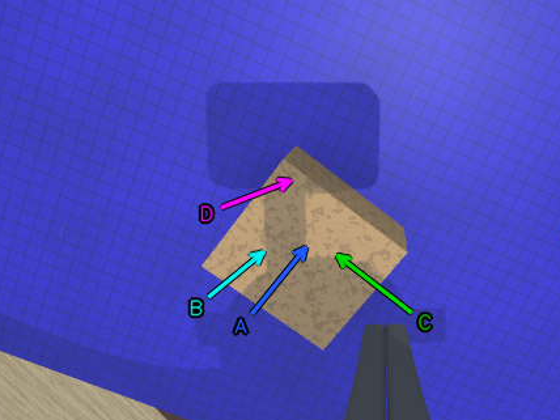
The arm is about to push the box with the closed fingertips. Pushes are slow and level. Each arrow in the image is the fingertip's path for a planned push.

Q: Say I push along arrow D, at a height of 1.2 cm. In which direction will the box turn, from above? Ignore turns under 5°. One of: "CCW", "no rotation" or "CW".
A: CW

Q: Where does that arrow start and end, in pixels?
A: From [222, 207] to [289, 181]
